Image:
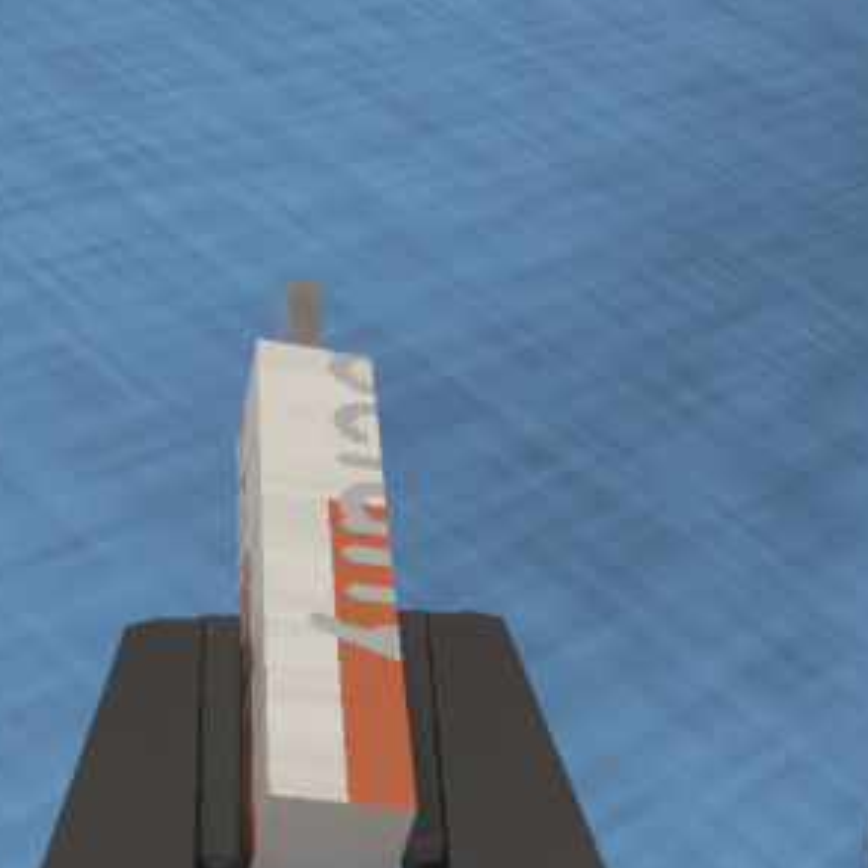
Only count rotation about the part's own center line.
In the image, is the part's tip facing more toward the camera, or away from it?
away
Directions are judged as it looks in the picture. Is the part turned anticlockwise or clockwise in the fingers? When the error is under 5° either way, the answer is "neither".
clockwise
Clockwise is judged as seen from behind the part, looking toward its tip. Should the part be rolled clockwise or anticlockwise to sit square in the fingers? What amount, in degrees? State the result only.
12° anticlockwise
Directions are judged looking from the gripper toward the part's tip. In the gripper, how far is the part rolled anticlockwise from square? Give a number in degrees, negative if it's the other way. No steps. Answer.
-12
